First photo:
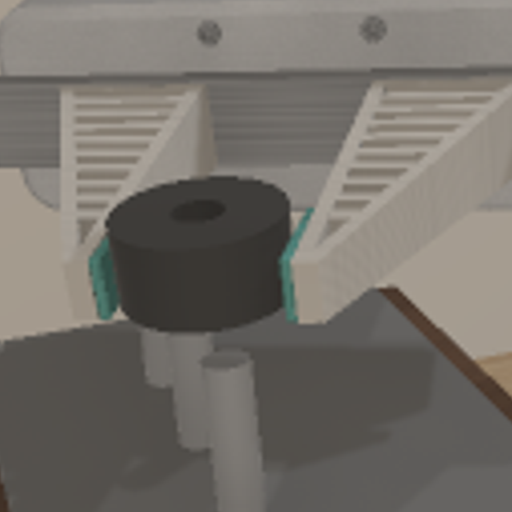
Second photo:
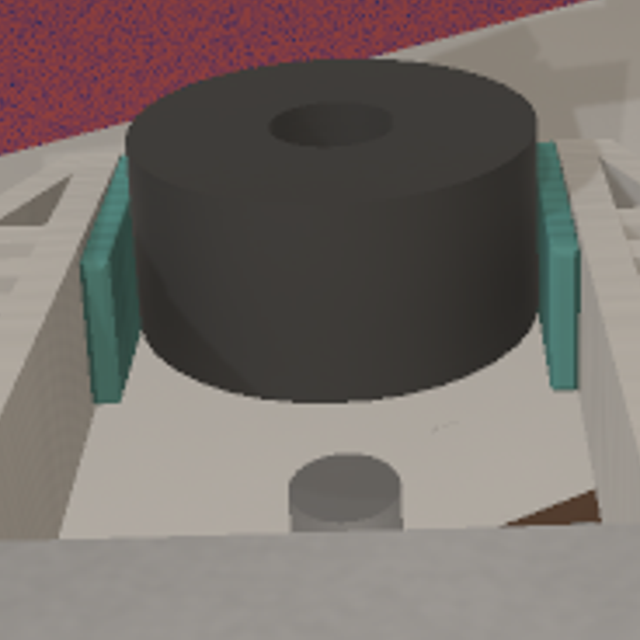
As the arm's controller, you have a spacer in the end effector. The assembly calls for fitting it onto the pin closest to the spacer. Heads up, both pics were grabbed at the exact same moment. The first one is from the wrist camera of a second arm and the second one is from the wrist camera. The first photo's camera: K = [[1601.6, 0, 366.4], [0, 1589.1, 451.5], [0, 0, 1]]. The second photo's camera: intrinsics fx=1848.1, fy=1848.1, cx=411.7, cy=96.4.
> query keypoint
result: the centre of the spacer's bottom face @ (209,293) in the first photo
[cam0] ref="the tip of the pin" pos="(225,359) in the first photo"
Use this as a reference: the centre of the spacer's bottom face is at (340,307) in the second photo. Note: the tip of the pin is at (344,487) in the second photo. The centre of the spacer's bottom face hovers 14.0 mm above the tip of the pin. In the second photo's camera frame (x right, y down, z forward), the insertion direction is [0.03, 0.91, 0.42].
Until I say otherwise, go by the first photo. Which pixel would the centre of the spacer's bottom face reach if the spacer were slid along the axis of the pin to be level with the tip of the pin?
(218,368)
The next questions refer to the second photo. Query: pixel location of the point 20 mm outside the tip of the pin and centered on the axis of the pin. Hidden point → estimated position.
(333,265)
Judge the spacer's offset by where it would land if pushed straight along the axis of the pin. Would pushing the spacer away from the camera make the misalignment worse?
Yes
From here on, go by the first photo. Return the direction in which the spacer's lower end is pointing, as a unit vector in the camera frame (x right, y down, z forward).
[0.08, 0.85, 0.52]
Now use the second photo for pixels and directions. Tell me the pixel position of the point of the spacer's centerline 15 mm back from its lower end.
(332,126)
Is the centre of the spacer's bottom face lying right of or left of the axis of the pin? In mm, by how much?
Right, 0.4 mm
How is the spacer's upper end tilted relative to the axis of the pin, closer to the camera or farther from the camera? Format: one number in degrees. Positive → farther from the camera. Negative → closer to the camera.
5
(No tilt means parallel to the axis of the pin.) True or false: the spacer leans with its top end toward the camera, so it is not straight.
False
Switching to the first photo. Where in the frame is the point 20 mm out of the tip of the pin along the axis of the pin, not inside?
(213,252)
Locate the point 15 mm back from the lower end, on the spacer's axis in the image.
(197,212)
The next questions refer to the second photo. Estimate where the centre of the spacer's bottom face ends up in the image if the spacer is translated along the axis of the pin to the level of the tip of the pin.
(348,457)
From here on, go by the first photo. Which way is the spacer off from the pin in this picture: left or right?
left
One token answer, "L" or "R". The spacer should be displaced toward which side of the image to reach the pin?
R
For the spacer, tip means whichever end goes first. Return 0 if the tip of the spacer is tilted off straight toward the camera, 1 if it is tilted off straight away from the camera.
1
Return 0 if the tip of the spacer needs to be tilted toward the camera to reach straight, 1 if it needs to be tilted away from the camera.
0
